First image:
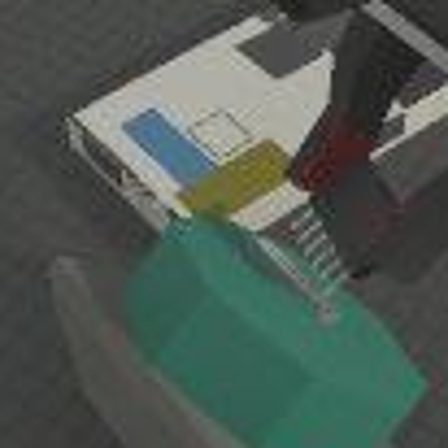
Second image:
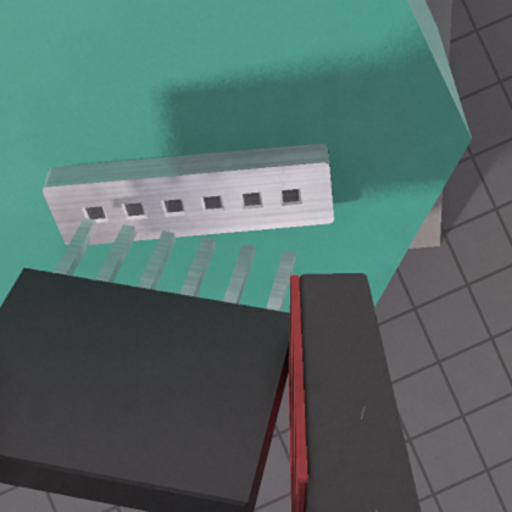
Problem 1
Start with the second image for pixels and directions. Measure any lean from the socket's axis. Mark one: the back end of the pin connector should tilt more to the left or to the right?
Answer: right

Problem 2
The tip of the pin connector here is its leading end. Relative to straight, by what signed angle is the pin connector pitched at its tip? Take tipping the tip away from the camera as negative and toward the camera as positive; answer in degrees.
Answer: +4.0°

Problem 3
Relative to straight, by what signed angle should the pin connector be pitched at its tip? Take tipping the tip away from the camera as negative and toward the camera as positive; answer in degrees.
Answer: -4.0°

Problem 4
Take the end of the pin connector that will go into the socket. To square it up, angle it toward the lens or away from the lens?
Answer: Away from the lens

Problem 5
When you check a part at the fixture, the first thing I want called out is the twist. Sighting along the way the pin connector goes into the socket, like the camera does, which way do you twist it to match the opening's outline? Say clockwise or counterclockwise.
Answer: counterclockwise

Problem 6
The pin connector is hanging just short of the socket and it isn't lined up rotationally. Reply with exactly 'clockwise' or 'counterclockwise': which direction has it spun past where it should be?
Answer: clockwise

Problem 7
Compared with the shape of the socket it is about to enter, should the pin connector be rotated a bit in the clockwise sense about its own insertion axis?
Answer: No
